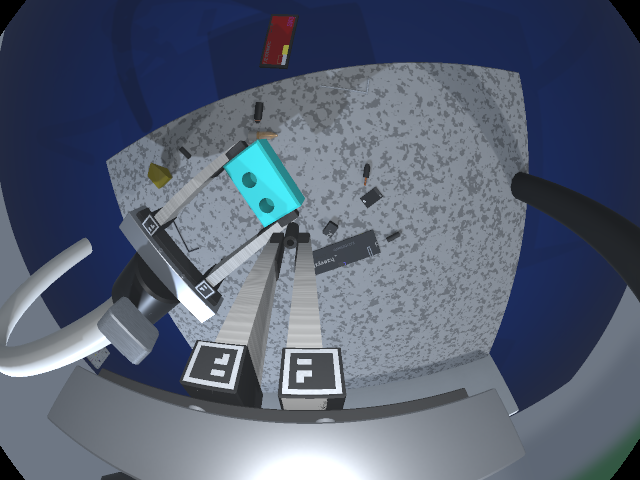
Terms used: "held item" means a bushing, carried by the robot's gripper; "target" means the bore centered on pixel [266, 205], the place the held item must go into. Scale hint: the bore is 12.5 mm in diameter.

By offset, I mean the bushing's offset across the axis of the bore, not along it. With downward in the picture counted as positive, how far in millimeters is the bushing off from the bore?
+16.6 mm
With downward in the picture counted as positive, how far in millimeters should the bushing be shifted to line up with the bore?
-16.6 mm
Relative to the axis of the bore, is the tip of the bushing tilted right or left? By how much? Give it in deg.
Left, 8 degrees
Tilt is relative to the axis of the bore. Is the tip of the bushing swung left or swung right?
It's swung left.
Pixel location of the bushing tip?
(293, 227)
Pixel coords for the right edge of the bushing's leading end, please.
(299, 227)
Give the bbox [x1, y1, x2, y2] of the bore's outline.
[259, 197, 274, 213]
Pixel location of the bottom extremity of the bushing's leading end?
(293, 233)
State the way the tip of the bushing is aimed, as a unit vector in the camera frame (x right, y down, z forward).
[-0.03, -0.44, 0.90]
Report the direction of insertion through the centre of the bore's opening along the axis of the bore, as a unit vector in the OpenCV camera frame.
[0.11, -0.43, 0.89]
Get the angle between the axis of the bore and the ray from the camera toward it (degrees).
25 degrees
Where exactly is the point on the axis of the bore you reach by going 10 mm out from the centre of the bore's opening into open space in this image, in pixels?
(262, 209)
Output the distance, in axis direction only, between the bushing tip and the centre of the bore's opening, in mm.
3.2 mm
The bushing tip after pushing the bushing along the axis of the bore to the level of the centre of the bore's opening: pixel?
(293, 226)
